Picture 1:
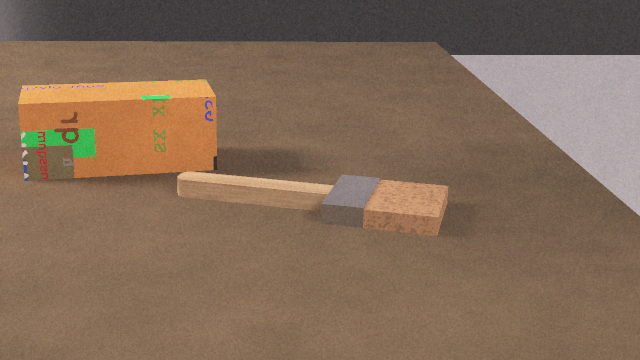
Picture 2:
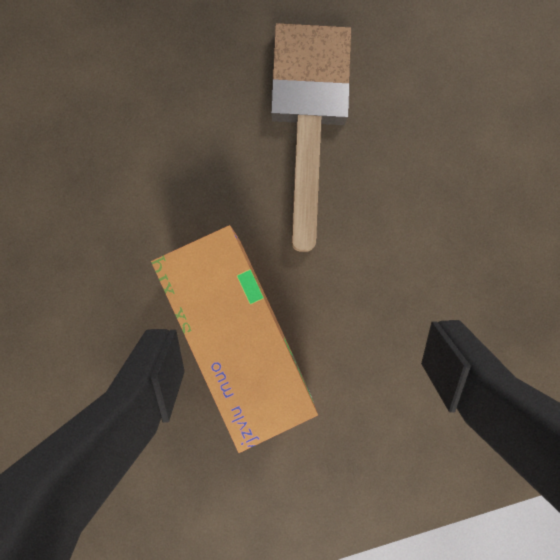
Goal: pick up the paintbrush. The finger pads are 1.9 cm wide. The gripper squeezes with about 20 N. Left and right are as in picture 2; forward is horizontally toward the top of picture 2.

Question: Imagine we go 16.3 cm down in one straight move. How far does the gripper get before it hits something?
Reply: About 8.7 cm
